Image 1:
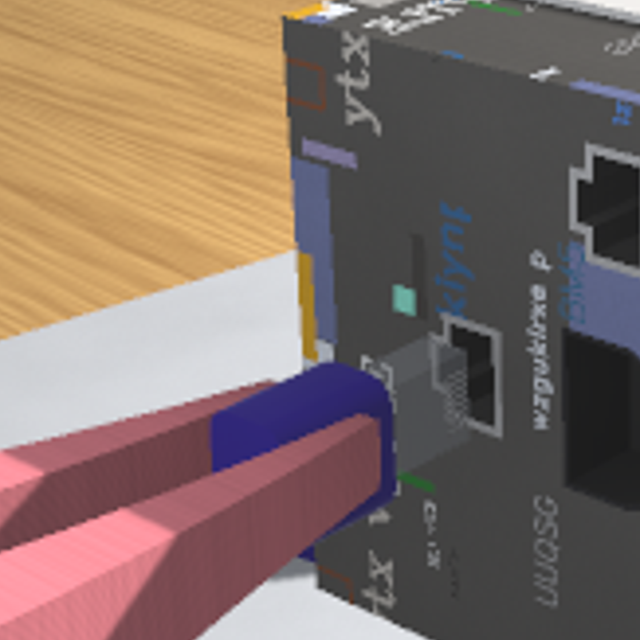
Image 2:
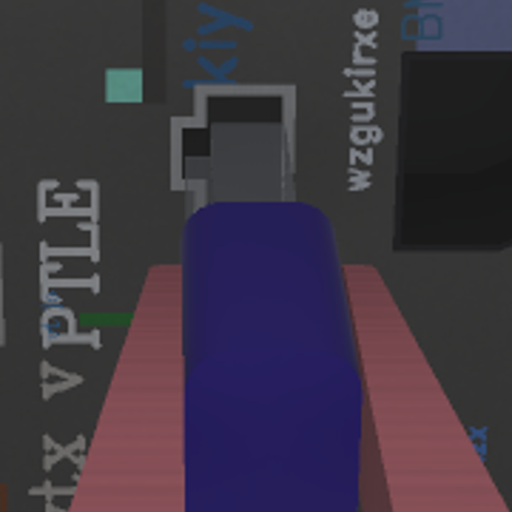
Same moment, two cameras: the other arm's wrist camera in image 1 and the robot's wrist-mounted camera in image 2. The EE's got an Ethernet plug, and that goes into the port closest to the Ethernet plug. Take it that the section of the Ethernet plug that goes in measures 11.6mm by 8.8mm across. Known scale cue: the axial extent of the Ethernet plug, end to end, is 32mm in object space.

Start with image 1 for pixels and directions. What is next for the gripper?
It's lined up and straight, so guide it straight in.
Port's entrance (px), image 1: (472, 375)
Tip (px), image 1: (448, 387)
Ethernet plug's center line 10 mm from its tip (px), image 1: (390, 416)
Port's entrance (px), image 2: (244, 153)
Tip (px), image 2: (246, 180)
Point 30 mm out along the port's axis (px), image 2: (264, 386)
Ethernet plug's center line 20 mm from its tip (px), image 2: (260, 332)
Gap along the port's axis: 4.2 mm
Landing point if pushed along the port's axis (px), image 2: (244, 153)
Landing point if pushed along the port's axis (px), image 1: (472, 375)
